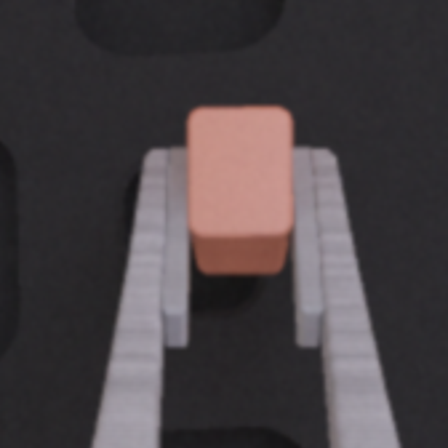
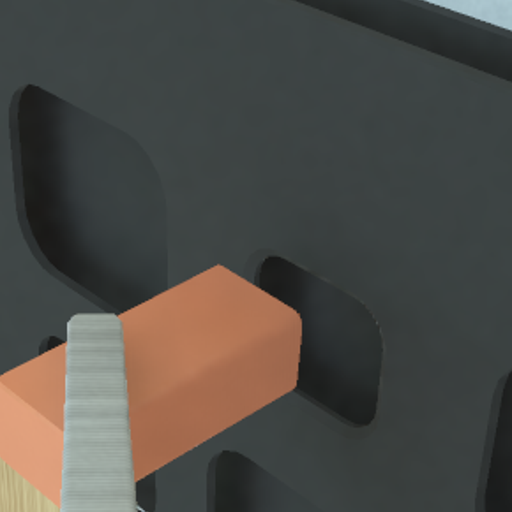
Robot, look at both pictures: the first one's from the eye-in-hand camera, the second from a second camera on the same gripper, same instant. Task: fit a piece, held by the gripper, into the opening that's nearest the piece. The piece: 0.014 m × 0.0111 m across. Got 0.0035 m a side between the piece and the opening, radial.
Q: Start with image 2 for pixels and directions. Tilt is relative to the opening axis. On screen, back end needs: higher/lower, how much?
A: Higher, 2°

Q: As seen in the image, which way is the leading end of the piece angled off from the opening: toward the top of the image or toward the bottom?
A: top

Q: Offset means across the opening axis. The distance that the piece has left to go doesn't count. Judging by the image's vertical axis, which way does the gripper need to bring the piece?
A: Down

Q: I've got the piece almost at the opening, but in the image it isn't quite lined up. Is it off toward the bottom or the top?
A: top

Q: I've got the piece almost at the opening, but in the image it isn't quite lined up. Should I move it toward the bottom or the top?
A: bottom

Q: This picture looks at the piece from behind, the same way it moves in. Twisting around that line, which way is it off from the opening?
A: Clockwise.

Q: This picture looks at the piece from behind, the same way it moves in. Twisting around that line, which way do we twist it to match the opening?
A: Counterclockwise.

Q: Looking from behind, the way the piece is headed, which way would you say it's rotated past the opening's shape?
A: Clockwise.

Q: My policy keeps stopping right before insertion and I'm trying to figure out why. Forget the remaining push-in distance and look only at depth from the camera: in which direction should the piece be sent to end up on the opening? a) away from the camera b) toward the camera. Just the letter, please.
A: a
